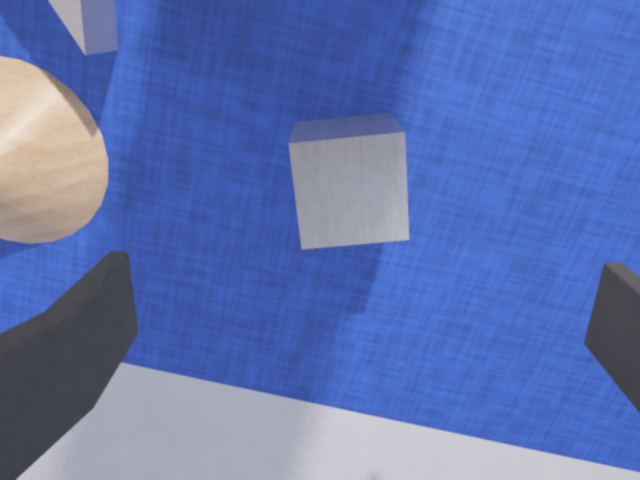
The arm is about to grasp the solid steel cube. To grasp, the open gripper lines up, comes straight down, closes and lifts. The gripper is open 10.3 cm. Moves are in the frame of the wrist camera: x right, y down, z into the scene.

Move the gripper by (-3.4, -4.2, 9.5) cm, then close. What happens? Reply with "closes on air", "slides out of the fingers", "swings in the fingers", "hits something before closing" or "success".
hits something before closing
